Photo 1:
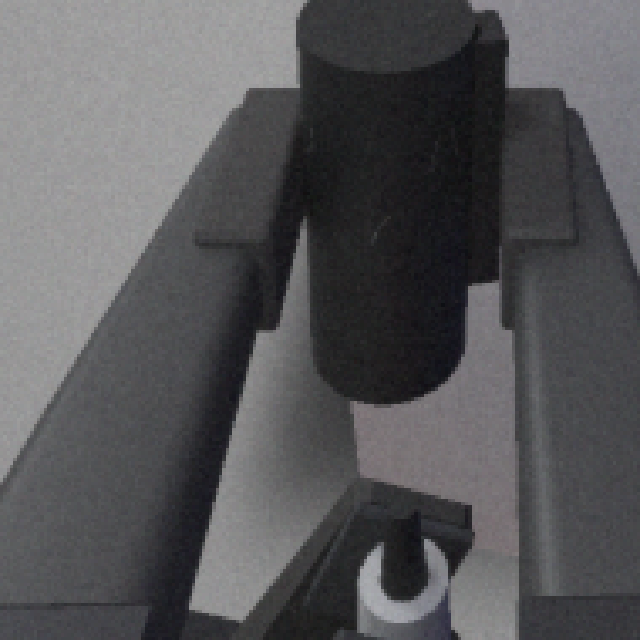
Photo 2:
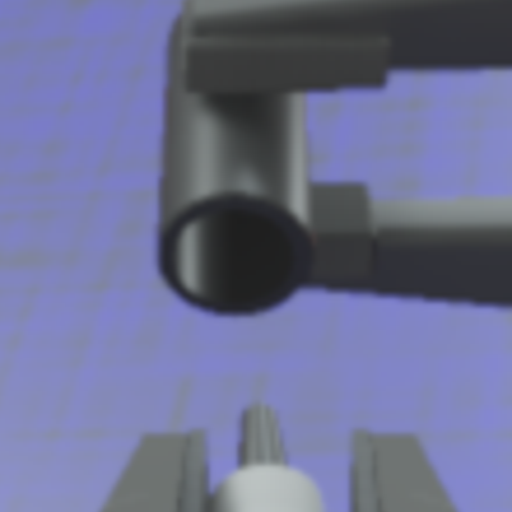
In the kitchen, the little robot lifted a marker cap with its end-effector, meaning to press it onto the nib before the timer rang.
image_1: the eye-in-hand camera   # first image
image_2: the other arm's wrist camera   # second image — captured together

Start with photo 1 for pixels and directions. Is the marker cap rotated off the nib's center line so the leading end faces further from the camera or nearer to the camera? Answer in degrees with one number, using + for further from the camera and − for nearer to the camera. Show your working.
Leading end at [389, 341]
30 mm back along its center line: [387, 47]
If it were straight, that would be at [380, 39]
The difference has a component of 8.1 px nearer to the camera
At about 7.17 px/mm, that's 8.1 / 7.17 = 1.1 mm
Its tail end leans asin(1.1 / 30) = 2° that way, so its leading end points further from the camera
Answer: 2
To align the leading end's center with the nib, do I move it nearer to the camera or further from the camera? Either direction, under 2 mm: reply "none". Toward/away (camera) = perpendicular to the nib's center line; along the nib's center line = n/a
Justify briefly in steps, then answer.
Photo 1: leading end at [389, 341], nib at [402, 505]
Photo 2: leading end at [234, 258], nib at [259, 416]
Let g be the gap along the axis, d the offset away from photo 1's camera, and s the offset to the right in photo 1
s ≈ -0.7 mm
In photo 1 it looks 12.1 mm out along the axis: 0.61 g + 0.79 d = 12.1
In photo 2 it looks -1.2 mm across the axis (right is positive): -0.99 d - 0.16 s = -1.2
Solving: g = 18.1 mm, d = 1.3 mm
Answer: none
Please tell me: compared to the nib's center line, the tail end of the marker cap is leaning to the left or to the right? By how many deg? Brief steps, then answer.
Leading end at [389, 341]
30 mm back along its center line: [387, 47]
If it were straight, that would be at [380, 39]
The difference has a component of 6.3 px to the right
At about 13.43 px/mm, that's 6.3 / 13.43 = 0.5 mm
Its tail end leans asin(0.5 / 30) = 1° that way, so its leading end points to the left
Answer: 1° right
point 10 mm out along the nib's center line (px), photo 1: [400, 424]
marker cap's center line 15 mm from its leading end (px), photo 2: [235, 154]
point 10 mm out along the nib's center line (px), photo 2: [253, 331]
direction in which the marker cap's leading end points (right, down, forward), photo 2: [0.02, 0.65, -0.76]
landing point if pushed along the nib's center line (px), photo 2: [243, 408]
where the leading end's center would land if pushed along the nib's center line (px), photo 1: [393, 493]
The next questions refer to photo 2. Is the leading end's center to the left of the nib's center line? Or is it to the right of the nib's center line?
left
